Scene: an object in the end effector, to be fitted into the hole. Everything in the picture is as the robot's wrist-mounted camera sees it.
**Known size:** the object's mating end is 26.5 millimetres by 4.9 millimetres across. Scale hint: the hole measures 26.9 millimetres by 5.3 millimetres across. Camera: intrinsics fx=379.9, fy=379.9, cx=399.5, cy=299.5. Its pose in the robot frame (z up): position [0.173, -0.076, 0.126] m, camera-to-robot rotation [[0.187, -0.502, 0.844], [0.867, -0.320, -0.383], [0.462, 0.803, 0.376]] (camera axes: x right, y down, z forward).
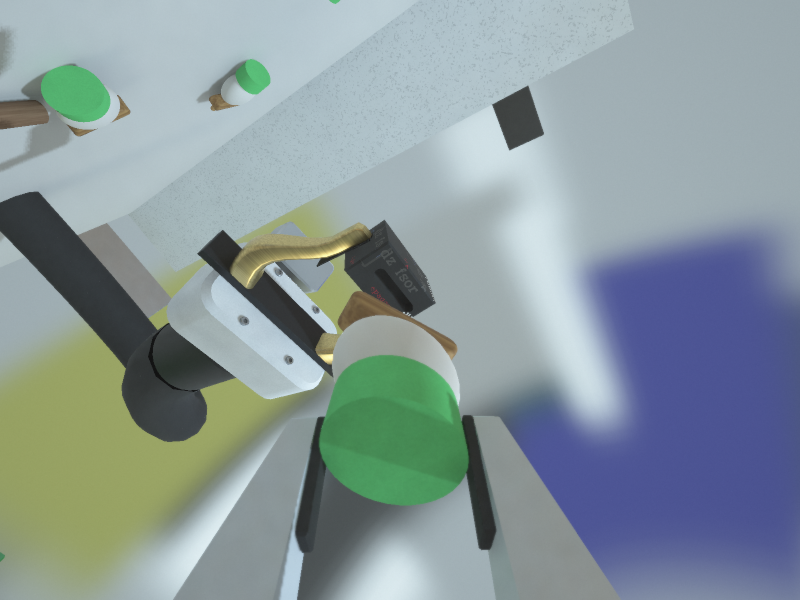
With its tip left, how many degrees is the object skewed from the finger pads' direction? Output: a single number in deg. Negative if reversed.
-1.4
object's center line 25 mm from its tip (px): (398, 346)

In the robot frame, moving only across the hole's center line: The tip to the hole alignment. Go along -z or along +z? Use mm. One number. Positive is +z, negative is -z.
0.0

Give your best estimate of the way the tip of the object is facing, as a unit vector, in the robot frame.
[0.97, -0.23, 0.07]

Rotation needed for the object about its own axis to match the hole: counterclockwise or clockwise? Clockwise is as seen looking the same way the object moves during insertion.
clockwise
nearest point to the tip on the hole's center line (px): (398, 316)

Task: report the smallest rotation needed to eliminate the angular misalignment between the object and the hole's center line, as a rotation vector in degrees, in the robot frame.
[3, 12, -1]

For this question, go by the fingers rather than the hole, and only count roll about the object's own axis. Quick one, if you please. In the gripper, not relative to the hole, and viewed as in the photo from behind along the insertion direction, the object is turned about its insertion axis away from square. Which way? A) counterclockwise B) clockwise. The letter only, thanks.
B

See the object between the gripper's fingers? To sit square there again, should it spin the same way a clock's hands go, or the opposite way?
It should spin the opposite way to a clock's hands, by 30.2°.

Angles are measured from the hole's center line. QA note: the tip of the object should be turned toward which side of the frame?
Left

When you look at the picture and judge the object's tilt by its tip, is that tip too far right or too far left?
The tip is too far right.
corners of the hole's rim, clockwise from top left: (372, 273), (382, 266), (415, 308), (405, 314)
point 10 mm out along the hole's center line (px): (396, 303)

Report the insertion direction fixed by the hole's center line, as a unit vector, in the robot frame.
[0.96, -0.25, -0.14]
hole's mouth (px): (394, 291)
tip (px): (398, 316)
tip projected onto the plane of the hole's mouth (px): (394, 291)

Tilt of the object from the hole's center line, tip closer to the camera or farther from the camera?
farther
